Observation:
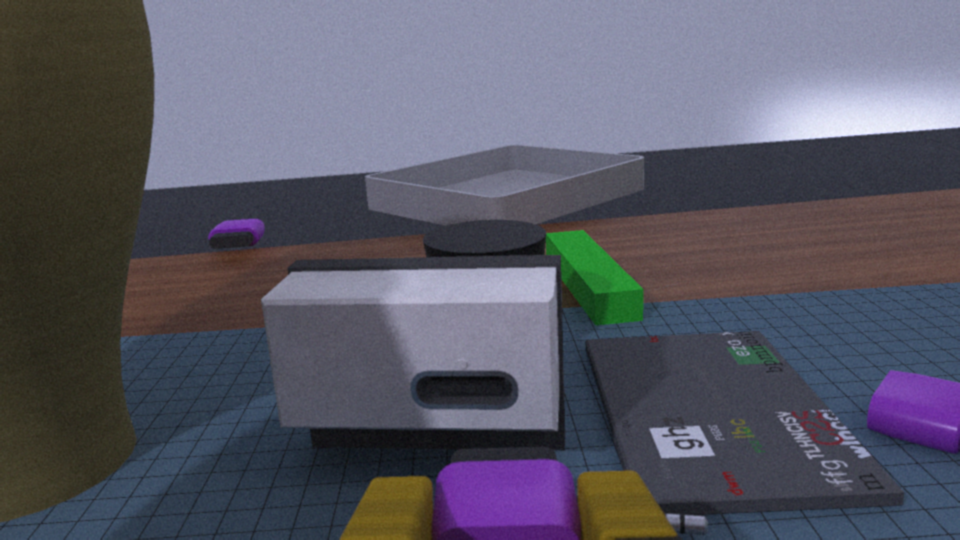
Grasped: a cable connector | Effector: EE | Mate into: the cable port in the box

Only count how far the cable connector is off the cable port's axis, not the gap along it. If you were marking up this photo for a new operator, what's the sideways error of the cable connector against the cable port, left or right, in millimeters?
Right, 11 mm
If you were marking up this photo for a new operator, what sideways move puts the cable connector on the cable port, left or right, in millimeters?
Left, 11 mm
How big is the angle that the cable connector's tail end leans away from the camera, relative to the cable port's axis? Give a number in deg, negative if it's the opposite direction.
-2
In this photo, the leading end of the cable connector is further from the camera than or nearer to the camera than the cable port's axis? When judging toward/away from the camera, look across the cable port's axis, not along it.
further
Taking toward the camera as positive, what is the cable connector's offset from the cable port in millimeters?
-3 mm
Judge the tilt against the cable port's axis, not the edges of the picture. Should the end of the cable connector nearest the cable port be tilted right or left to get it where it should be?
right
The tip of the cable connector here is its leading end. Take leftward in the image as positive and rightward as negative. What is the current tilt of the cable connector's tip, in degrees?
6°
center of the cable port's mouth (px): (464, 390)
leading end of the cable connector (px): (503, 461)
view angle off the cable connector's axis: 31°
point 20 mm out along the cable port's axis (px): (449, 439)
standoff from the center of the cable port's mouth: 18 mm
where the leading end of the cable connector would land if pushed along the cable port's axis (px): (511, 413)
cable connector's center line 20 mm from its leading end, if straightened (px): (492, 527)
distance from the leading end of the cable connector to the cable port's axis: 11 mm
